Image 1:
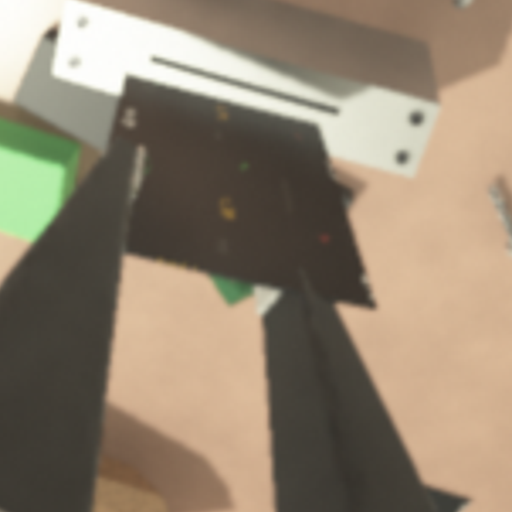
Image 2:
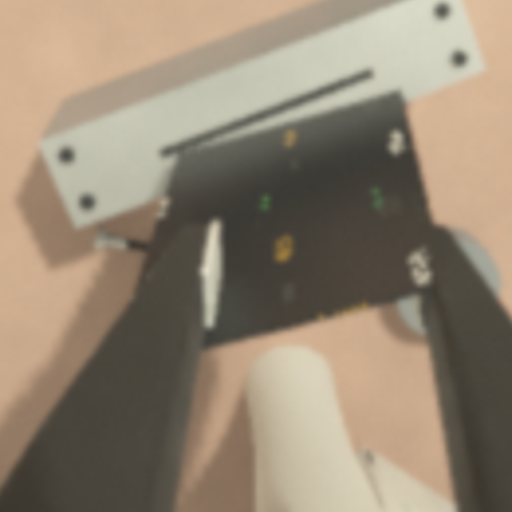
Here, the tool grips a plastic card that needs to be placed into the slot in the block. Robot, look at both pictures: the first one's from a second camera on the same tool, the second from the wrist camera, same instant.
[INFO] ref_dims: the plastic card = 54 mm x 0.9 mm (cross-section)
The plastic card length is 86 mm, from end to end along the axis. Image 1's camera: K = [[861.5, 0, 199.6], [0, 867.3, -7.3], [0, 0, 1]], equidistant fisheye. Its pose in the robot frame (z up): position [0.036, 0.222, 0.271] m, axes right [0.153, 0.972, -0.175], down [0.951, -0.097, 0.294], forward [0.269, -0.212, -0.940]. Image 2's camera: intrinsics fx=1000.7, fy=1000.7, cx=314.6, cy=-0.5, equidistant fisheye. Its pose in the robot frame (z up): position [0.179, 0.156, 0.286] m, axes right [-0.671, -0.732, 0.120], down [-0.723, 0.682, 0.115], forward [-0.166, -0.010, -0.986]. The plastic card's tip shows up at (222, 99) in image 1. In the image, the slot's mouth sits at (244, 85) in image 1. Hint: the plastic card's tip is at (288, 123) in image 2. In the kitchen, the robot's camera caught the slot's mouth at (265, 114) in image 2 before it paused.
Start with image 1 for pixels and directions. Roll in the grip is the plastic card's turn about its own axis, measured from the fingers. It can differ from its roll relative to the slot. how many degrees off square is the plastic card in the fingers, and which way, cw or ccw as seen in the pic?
17.4° ccw
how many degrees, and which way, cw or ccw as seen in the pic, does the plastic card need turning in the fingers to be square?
17.4° cw
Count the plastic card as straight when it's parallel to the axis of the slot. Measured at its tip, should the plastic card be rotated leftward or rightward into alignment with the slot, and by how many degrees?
Rightward, 8.8°
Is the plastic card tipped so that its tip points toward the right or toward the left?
Its tip points toward the left.
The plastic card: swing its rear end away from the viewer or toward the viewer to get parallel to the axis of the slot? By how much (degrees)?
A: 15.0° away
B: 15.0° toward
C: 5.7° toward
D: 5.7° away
D
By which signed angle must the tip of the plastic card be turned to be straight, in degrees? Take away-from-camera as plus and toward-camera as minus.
-5.7°
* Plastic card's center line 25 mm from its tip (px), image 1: (225, 137)
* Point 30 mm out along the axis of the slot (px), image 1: (229, 133)
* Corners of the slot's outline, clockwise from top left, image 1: (150, 53), (341, 108), (338, 116), (148, 62)
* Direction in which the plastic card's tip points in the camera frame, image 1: [0.00, -0.25, 0.97]
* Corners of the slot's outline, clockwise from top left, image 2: (156, 150), (371, 67), (374, 77), (161, 160)
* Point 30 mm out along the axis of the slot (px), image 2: (276, 146)
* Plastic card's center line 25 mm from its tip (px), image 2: (285, 167)
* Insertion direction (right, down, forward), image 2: [-0.12, -0.11, 0.99]
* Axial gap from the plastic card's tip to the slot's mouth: 13.6 mm
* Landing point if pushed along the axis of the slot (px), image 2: (283, 109)
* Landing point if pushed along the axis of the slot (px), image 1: (230, 79)
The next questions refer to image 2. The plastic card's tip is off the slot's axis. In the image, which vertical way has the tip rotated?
Up
